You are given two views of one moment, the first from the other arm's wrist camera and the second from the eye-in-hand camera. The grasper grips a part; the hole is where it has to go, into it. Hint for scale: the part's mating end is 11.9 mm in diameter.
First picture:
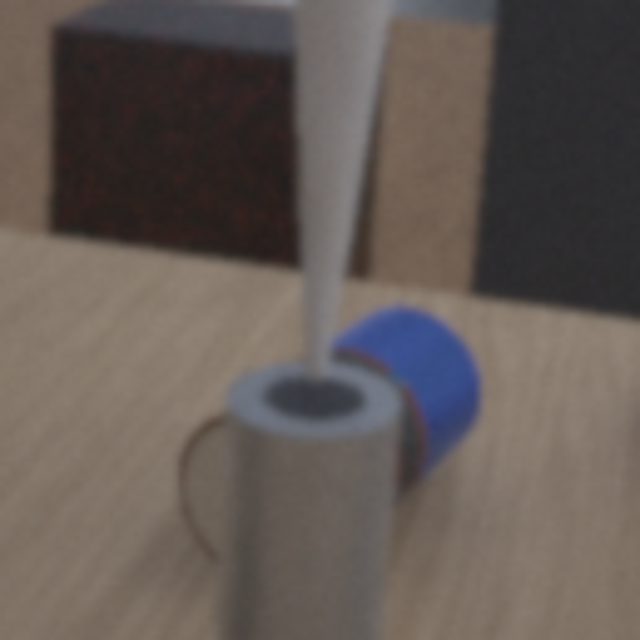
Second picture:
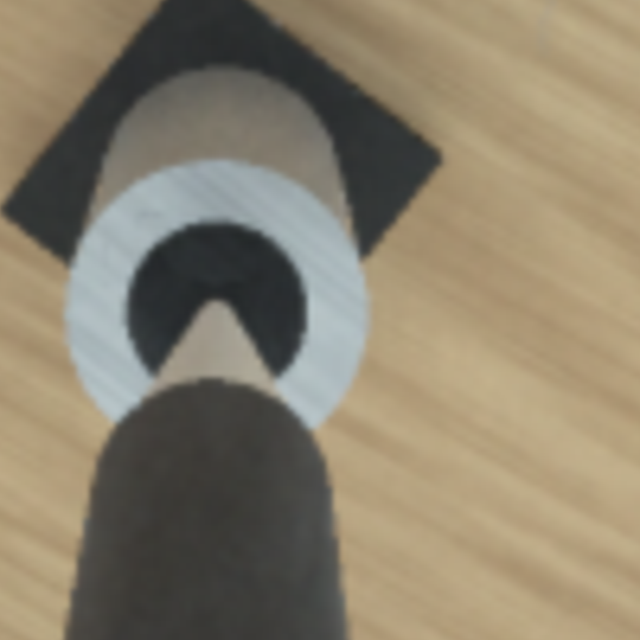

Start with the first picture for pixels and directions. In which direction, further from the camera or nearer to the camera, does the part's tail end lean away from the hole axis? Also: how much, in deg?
0 deg

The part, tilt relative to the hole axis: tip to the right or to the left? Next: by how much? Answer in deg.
0 deg

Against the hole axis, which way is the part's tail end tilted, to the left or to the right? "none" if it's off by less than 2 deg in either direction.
none
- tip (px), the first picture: (315, 375)
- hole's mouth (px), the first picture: (314, 397)
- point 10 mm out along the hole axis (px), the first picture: (318, 321)
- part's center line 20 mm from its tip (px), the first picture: (326, 218)
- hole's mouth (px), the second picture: (216, 312)
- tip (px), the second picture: (216, 319)
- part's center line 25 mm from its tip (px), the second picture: (214, 391)
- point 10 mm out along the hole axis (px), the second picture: (215, 337)
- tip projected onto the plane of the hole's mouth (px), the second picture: (216, 312)
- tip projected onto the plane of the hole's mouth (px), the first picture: (314, 397)
